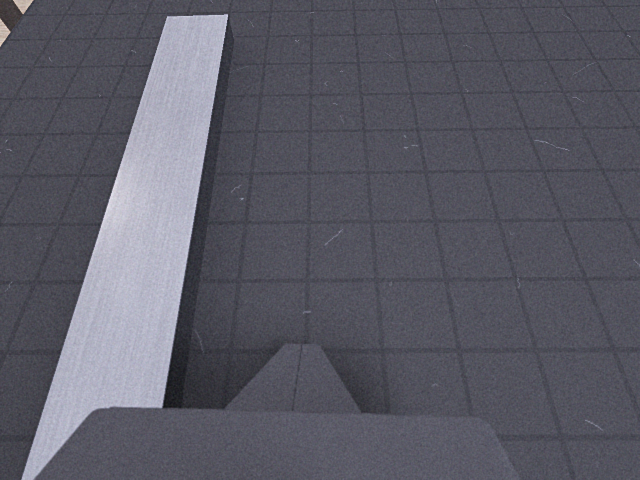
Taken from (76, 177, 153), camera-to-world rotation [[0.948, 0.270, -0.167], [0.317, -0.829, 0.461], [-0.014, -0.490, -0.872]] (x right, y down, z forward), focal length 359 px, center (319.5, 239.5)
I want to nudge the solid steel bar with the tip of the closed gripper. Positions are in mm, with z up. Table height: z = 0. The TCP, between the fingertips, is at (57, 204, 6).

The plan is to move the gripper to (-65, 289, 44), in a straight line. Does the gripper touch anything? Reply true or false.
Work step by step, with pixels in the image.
Path of the gripper's tip: (302, 350) to (117, 76)
Height above the table: 6 mm to 44 mm
Nothing is in the way.
Answer: false

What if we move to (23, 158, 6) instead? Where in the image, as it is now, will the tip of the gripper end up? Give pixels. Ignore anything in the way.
(170, 446)
